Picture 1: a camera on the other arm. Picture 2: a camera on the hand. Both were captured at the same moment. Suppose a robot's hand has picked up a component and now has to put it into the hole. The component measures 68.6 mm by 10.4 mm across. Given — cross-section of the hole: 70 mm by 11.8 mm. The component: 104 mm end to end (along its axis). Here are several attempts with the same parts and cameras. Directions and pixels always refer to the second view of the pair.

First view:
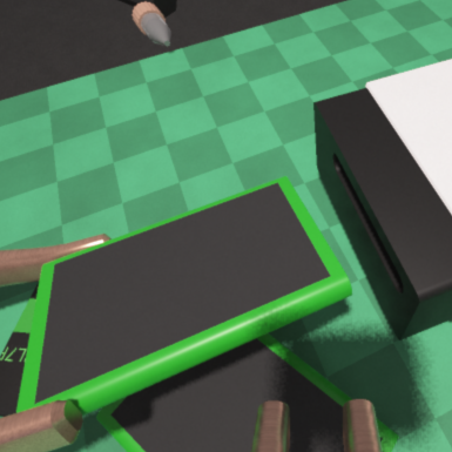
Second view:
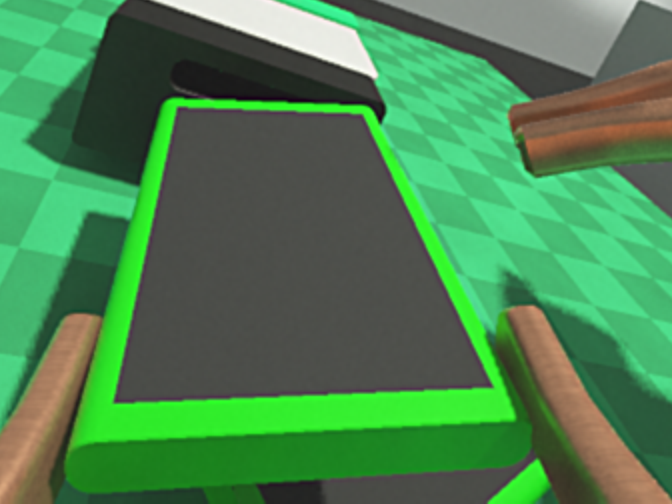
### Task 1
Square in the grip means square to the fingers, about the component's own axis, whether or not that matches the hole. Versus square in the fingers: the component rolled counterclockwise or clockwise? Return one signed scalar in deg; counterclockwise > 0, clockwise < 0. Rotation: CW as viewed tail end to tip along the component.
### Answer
-6
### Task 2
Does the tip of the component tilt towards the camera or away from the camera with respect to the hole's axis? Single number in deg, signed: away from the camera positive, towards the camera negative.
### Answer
-1

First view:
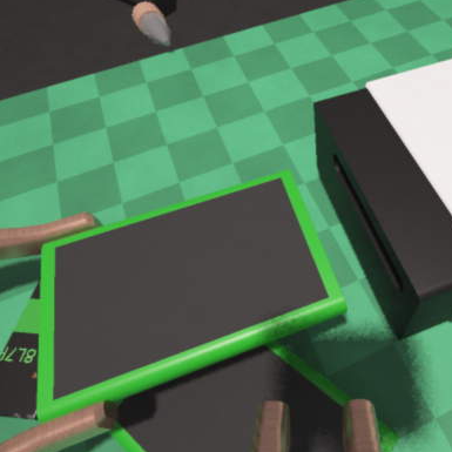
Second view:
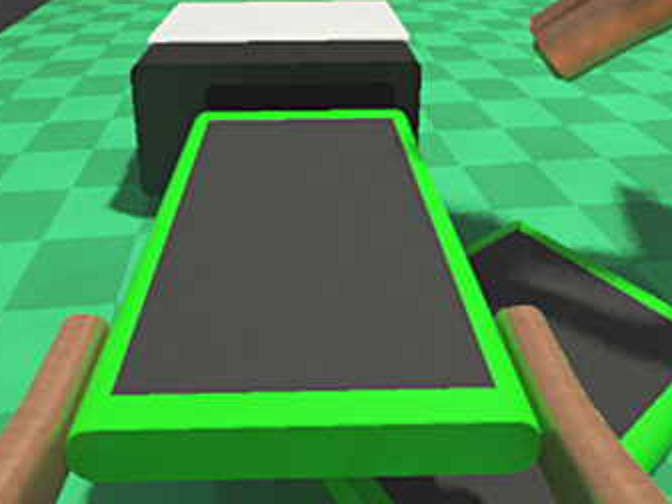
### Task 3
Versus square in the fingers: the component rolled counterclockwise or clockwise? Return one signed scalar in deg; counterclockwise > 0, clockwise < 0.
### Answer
0
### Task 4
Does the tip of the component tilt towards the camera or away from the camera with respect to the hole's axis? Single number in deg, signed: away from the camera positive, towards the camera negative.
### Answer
0

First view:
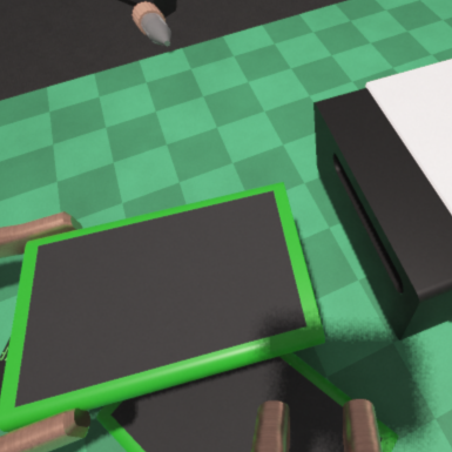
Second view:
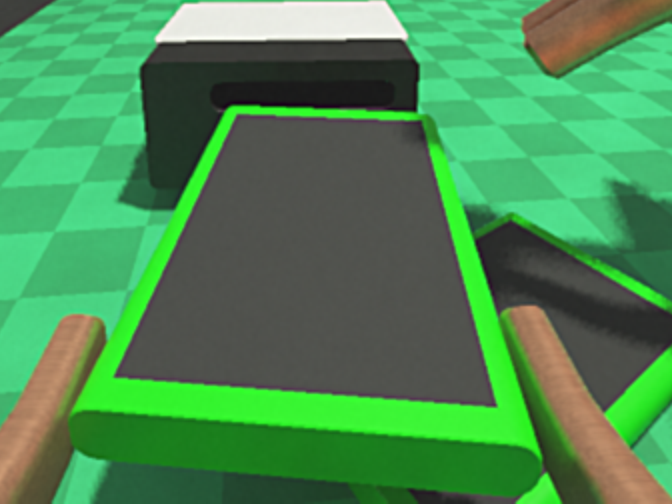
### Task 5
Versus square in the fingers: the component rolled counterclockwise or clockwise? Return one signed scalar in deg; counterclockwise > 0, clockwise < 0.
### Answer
-1
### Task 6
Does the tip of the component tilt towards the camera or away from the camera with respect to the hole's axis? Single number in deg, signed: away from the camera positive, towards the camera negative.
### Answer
0

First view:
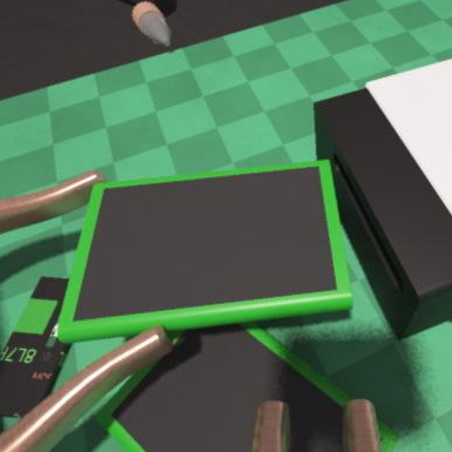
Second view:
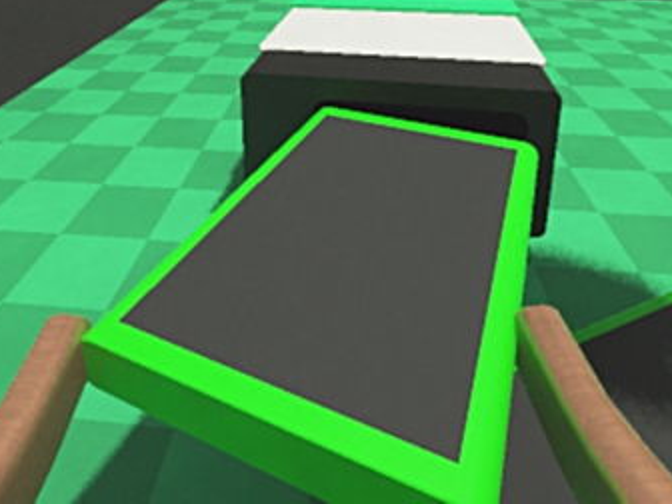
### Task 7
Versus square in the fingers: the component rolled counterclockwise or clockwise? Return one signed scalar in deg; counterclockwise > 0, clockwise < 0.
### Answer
0
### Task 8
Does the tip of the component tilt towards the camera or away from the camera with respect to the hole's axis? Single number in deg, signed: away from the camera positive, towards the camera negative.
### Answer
+1

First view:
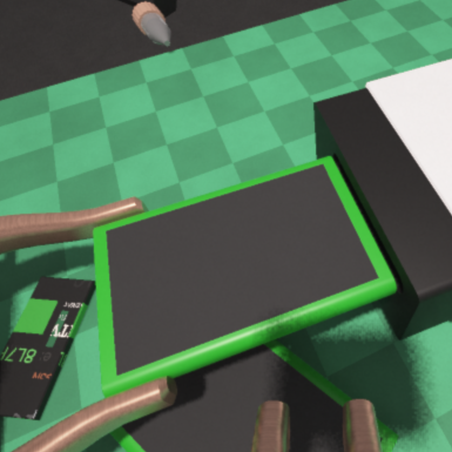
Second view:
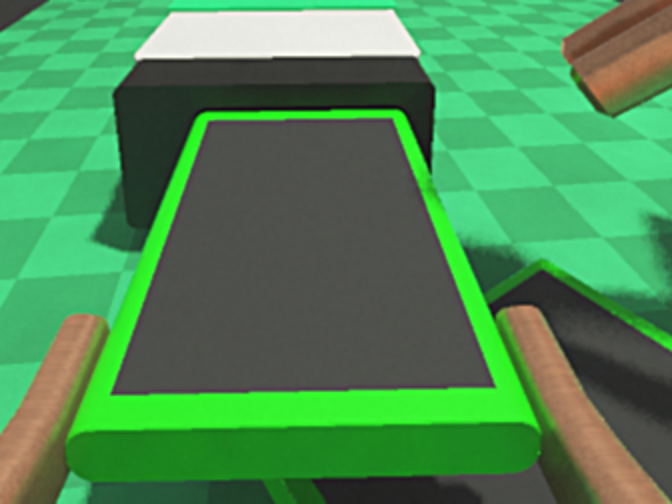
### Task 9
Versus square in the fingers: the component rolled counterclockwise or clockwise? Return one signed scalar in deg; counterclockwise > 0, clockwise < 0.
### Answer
0
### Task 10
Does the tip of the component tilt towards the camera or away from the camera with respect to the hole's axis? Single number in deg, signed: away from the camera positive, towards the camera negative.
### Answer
0
